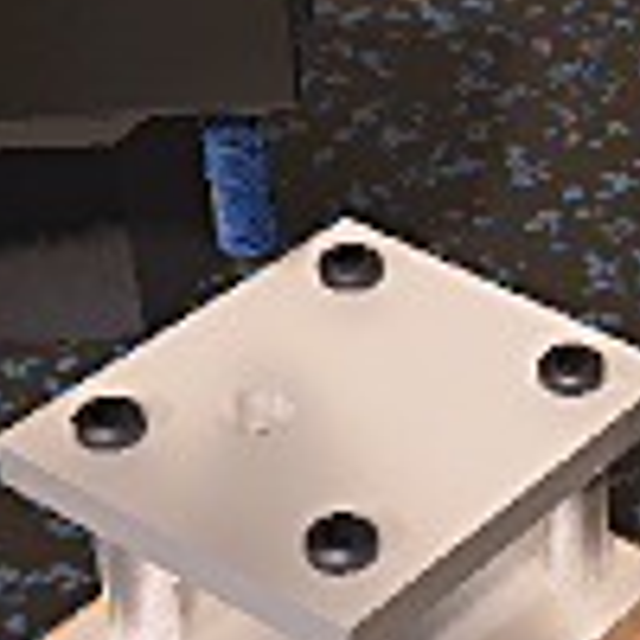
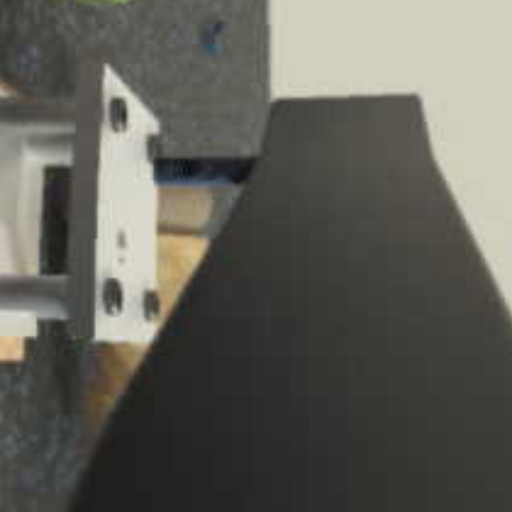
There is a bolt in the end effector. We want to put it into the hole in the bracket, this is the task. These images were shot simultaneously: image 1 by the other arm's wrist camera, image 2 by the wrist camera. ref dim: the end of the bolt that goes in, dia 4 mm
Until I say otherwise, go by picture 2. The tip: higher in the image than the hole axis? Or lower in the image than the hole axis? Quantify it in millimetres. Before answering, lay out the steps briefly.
Tip at (155, 171), hole at (121, 245)
Gap along the axis ≈ 6.3 mm
Pushed straight in, it lands at (107, 171)
Its miss has a component of 73.6 px up in the image
Scale that way ≈ 7.62 px/mm
Offset = 73.6 / 7.62 = 9.7 mm
Final answer: 9.7 mm higher

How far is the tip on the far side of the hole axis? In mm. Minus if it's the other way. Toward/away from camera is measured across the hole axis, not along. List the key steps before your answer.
Picture 2: tip at (155, 171), hole at (121, 245)
Picture 1: tip at (246, 241), hole at (254, 411)
Let g be the gap along the axis, d the offset away from picture 2's camera, and s the offset downward in picture 2
s ≈ -9.7 mm
In picture 2 it looks 4.3 mm out along the axis: 0.97 g + 0.26 d + 0.01 s = 4.3
In picture 1 it looks 1.0 mm across the axis (right is positive): 0.77 d - 0.64 s = 1.0
Solving: g = 6.3 mm, d = -6.8 mm
Final answer: -6.8
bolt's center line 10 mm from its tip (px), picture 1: (230, 119)
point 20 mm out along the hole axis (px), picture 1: (221, 163)
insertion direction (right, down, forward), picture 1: [-0.07, 0.76, 0.64]
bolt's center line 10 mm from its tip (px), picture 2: (233, 171)
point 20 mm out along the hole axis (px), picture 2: (270, 245)
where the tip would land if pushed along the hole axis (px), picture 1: (255, 313)
